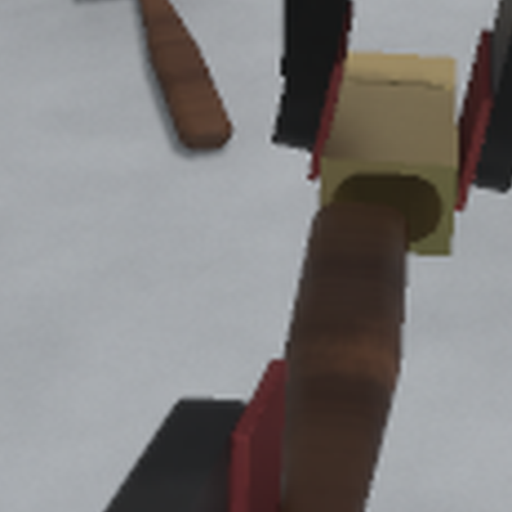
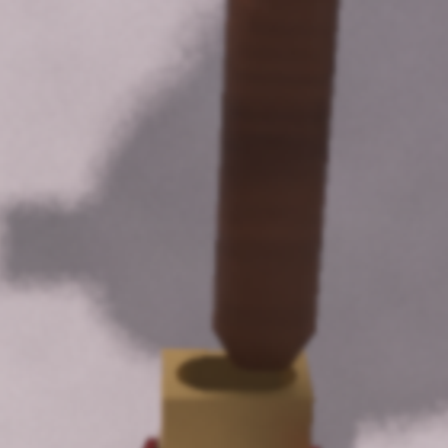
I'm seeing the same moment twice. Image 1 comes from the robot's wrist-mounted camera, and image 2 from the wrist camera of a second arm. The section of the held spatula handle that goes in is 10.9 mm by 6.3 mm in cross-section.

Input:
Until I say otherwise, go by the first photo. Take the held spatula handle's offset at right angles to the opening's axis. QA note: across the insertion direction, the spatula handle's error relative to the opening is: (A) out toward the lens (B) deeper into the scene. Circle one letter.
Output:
B
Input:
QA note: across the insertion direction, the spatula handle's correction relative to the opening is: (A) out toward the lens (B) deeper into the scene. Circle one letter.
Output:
A
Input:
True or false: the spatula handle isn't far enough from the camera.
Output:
False
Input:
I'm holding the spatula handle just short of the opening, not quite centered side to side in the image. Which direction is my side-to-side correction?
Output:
Rightward.
